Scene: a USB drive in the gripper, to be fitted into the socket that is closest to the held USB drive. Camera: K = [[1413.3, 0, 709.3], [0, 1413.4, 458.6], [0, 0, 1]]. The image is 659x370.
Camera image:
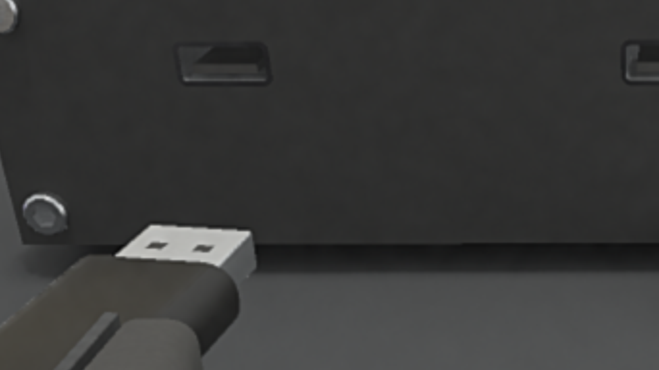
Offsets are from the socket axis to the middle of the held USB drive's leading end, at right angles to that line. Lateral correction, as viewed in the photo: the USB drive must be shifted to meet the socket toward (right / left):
Left
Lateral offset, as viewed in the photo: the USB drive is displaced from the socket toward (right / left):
Right
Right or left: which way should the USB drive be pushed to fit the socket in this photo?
It should be pushed to the left.
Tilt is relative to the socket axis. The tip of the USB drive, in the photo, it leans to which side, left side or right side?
right
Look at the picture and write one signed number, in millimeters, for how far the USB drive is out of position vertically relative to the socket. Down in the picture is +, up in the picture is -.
+5.2 mm
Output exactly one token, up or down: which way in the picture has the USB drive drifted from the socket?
down
